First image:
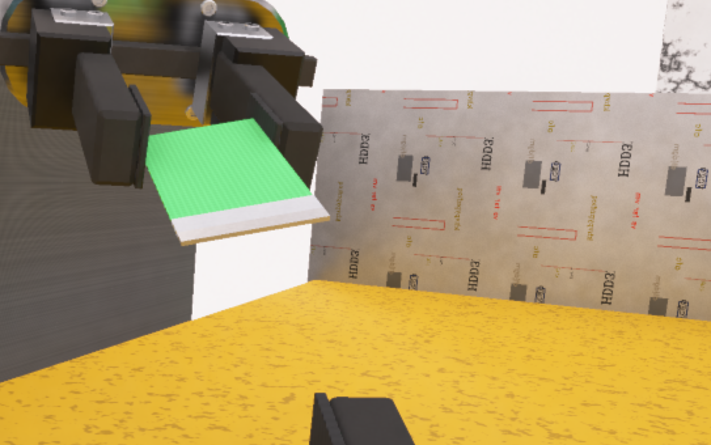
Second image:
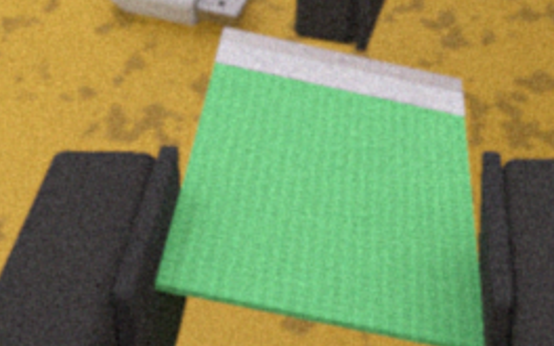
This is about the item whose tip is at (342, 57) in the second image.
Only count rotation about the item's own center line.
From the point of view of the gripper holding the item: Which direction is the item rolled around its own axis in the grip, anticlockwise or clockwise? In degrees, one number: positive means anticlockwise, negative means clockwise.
-13
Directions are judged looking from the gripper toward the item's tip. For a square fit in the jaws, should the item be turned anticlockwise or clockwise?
anticlockwise
